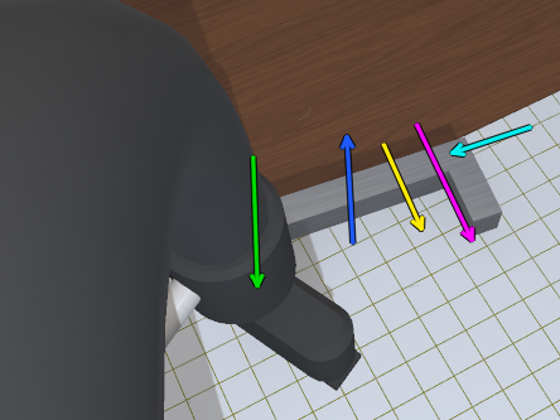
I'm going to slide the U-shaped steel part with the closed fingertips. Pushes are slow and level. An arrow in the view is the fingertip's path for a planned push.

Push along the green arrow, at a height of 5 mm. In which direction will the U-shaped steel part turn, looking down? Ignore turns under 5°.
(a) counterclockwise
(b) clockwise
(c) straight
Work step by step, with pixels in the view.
The push goes from (253, 157) to (257, 285).
In the view, it goes mostly down.
The center of mass is at (365, 206). Projected to the push's height, it's at (365, 211).
The push's line passes left of the center of mass.
Pushing down, left of the center of mass, turns it counterclockwise.
Answer: a
